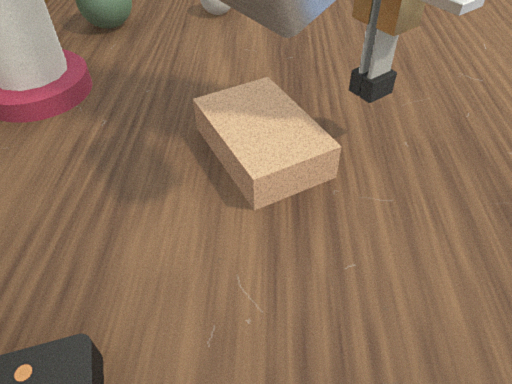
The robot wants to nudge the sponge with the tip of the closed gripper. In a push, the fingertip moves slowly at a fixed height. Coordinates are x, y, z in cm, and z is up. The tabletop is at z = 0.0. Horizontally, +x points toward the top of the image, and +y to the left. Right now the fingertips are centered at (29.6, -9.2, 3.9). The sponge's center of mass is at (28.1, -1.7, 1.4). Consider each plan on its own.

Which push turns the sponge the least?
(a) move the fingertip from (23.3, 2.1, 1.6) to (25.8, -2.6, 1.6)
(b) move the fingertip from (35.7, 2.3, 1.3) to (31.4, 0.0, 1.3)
(b)
